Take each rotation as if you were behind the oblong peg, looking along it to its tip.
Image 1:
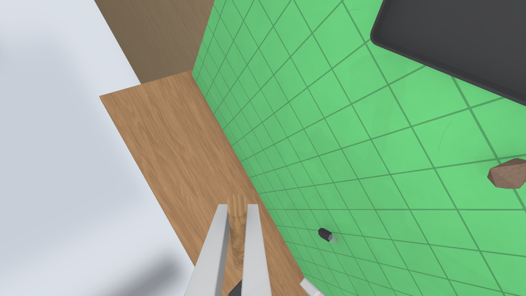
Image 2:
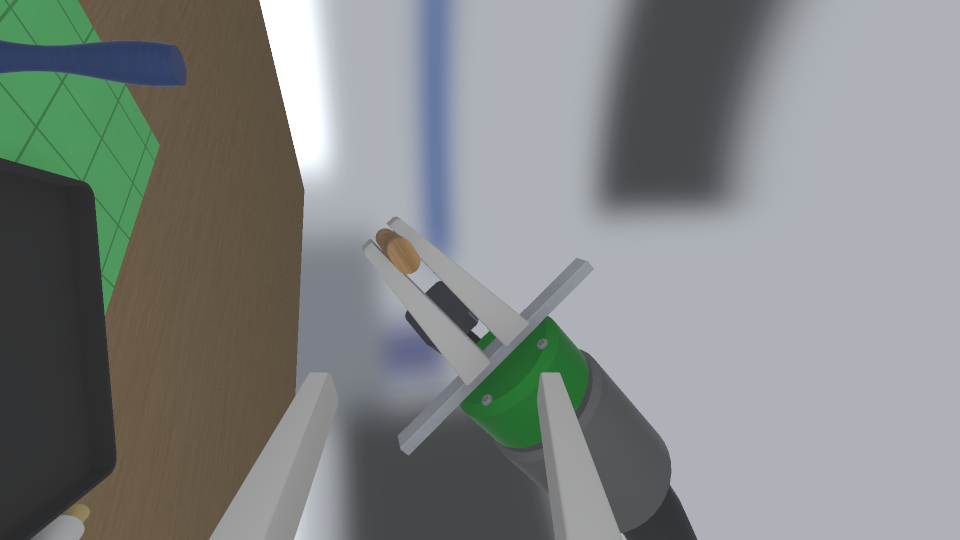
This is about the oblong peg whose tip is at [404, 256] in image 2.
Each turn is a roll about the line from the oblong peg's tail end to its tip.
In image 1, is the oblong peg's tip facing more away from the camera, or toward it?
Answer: Away
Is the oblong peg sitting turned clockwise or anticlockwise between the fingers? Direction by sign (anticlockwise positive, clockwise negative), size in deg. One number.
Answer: 11
